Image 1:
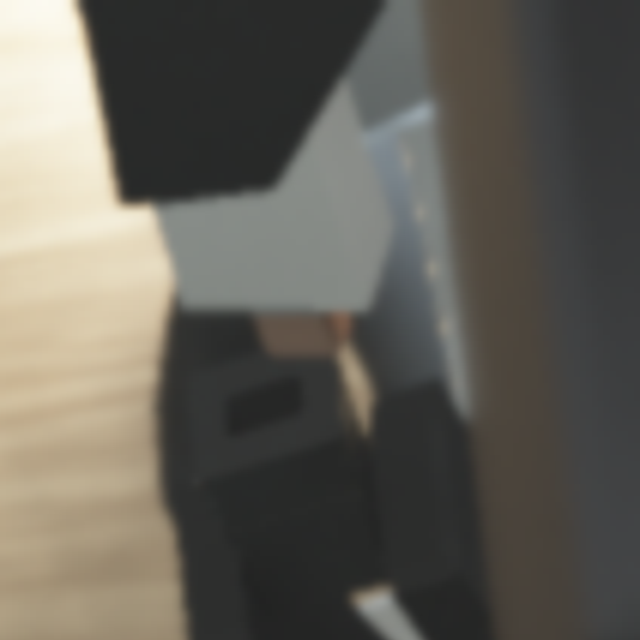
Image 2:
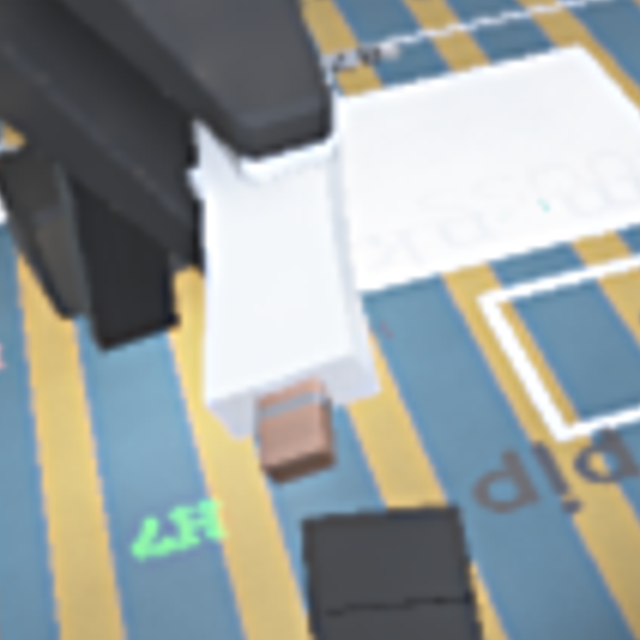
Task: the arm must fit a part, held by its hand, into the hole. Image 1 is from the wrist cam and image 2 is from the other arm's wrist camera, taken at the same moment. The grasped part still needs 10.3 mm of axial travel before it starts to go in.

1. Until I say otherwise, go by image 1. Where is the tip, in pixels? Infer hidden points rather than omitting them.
(308, 336)
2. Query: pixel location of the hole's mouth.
(263, 405)
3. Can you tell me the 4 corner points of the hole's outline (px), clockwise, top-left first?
(222, 398), (300, 372), (304, 413), (226, 438)
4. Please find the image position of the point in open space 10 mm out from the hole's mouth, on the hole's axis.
(230, 327)
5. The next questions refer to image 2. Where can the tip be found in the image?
(298, 467)
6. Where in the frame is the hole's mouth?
(381, 547)
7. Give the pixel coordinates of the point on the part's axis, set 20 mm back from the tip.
(282, 274)
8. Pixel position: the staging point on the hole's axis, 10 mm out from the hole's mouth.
(366, 440)
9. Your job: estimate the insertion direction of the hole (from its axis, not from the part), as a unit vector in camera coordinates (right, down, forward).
[0.13, 0.72, -0.68]
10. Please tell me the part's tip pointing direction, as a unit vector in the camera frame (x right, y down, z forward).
[0.13, 0.77, -0.62]
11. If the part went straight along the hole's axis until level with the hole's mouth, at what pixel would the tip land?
(309, 577)
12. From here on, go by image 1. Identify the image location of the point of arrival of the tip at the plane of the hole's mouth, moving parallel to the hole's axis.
(337, 418)
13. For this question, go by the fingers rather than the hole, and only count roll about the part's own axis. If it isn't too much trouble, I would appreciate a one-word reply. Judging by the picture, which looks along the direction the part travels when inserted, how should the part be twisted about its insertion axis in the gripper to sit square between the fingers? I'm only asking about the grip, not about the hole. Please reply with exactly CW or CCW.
CCW
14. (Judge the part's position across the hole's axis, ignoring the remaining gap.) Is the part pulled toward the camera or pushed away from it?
pulled
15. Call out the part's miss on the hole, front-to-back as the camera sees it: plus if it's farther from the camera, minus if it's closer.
-3.8 mm
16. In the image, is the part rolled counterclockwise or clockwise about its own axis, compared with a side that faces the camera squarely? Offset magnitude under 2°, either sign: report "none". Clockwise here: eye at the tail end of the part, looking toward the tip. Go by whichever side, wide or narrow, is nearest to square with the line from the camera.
Clockwise
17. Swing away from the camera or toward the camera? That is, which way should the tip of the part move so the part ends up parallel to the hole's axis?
Away
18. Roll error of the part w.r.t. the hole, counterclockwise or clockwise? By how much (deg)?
22° clockwise
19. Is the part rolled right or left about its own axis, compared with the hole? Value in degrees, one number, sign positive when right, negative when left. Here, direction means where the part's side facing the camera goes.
-22
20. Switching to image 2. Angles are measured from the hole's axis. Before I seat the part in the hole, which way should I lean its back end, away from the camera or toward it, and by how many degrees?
Away from the camera, by 5 degrees.
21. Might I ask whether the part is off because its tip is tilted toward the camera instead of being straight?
No
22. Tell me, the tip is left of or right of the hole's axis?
Left
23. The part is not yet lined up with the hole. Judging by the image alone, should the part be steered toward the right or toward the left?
Toward the right
